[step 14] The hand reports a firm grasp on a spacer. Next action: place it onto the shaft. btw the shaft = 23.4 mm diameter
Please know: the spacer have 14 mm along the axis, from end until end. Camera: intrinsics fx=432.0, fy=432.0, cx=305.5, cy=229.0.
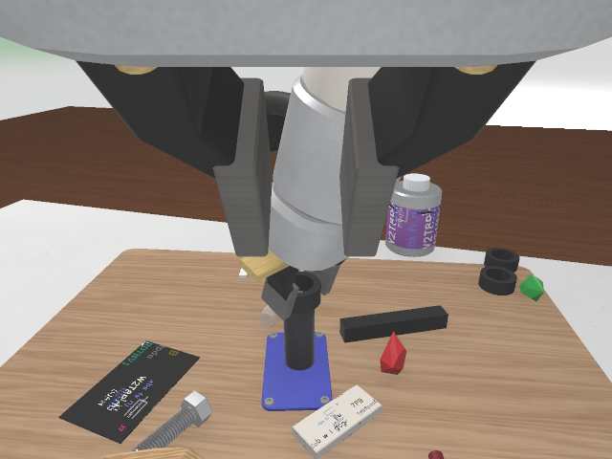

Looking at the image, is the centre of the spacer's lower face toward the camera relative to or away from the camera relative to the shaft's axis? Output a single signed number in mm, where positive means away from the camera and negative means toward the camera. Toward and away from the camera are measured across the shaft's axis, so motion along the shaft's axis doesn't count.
-1.8

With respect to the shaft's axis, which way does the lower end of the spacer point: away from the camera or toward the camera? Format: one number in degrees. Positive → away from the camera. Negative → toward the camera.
0.0

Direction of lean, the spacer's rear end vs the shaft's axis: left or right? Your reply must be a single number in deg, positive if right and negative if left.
0.0
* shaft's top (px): (298, 311)
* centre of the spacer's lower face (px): (297, 300)
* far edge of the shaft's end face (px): (298, 302)
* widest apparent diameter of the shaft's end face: 31 px
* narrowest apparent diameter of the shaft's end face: 18 px
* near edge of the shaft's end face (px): (299, 320)
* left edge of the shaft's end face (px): (283, 311)
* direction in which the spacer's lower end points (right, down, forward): [0.01, 0.91, 0.42]

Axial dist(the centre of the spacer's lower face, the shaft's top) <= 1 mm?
no
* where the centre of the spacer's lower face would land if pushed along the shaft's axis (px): (297, 312)
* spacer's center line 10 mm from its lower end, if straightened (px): (297, 288)
